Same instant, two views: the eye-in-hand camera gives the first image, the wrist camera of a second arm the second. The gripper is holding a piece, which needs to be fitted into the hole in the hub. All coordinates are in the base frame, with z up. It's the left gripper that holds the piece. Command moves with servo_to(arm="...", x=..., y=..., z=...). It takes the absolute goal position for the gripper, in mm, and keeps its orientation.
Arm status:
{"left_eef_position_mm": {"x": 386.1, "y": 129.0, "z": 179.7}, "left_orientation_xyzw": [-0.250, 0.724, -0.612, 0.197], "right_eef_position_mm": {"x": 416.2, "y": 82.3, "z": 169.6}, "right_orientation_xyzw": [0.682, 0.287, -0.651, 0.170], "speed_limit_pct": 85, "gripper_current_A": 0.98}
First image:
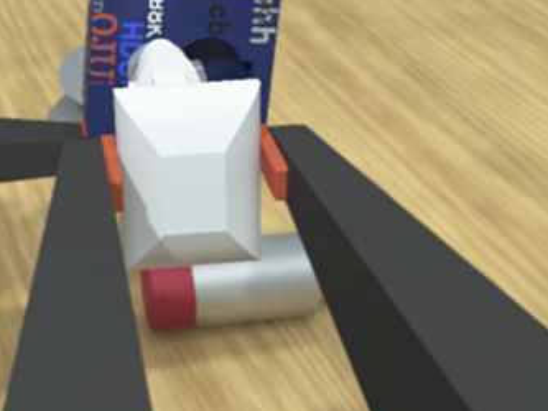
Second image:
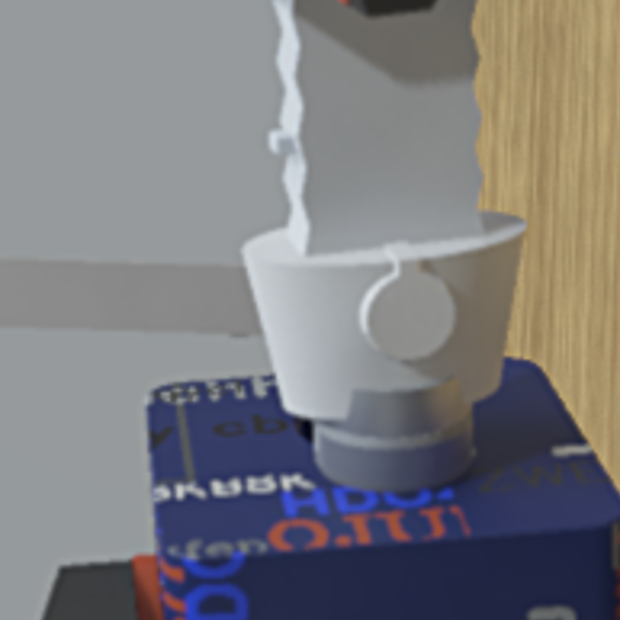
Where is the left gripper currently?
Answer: {"x": 386.1, "y": 129.0, "z": 179.7}
